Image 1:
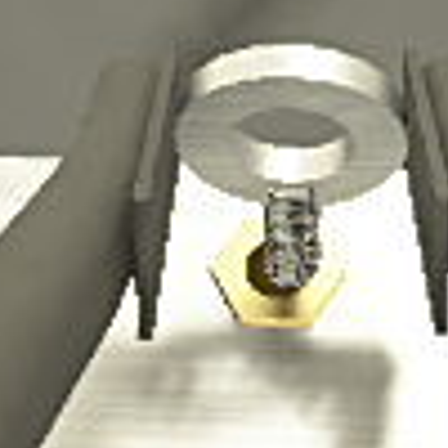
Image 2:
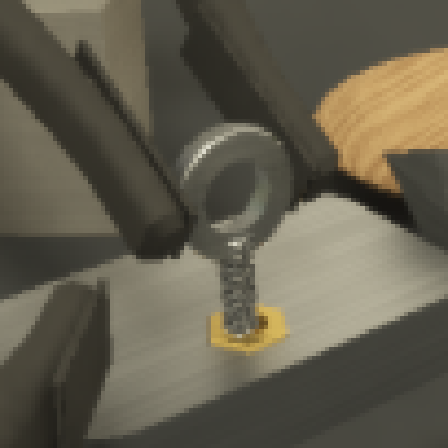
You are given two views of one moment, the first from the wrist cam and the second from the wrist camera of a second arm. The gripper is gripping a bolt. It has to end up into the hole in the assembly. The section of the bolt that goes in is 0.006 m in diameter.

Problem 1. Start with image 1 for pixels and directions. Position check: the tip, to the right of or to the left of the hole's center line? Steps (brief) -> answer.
Tip at [293, 263], hole at [277, 268]
Gap along the axis ≈ 0.2 mm
Pushed straight in, it lands at [293, 264]
Its miss has a component of 15.7 px right
Scale that way ≈ 9.67 px/mm
Offset = 15.7 / 9.67 = 1.6 mm
Answer: right
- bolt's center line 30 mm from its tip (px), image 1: [291, 92]
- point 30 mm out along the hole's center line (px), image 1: [275, 97]
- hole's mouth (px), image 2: [247, 323]
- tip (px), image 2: [240, 327]
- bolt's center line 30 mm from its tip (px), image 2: [228, 158]
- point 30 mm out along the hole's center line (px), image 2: [235, 156]
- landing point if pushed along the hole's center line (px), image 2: [240, 328]
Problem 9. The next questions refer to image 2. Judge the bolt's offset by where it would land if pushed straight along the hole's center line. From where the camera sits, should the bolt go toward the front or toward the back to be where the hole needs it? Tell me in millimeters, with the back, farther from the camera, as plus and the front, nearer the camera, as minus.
+1.2 mm
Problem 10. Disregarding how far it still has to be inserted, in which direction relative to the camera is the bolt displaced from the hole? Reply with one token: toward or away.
toward
